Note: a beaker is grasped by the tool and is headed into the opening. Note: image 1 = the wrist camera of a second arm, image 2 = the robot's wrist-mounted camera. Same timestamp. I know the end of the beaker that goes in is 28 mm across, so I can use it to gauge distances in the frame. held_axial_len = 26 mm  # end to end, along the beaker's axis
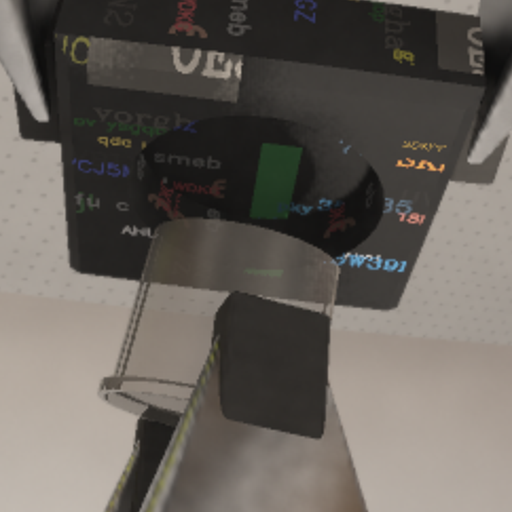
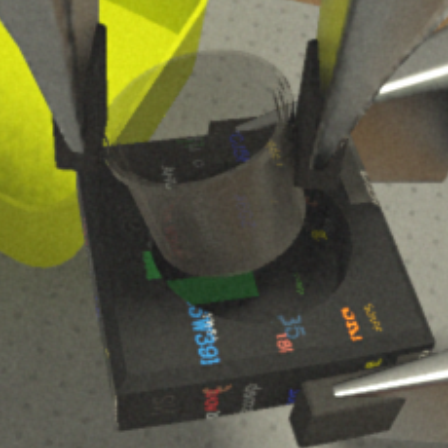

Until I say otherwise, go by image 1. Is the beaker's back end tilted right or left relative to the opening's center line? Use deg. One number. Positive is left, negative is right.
+6

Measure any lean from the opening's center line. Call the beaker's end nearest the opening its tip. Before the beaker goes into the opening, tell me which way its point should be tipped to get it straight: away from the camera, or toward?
Away

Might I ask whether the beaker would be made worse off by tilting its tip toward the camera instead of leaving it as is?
Yes

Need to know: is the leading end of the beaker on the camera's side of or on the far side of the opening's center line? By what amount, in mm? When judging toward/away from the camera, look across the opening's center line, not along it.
4.6 mm to the far side

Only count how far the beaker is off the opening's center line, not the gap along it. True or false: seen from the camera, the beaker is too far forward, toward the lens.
False
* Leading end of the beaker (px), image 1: [246, 254]
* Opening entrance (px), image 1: [255, 199]
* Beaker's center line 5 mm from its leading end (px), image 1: [239, 286]
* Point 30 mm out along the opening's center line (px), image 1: [237, 380]
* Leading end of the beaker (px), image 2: [229, 216]
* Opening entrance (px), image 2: [251, 237]
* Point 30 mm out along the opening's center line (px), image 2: [267, 124]
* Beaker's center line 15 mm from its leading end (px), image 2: [209, 158]
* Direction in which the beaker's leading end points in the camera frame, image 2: [0.24, 0.70, 0.67]
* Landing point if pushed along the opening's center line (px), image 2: [226, 239]
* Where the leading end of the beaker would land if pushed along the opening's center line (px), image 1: [250, 217]

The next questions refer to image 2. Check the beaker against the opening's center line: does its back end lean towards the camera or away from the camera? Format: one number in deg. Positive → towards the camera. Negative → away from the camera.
0
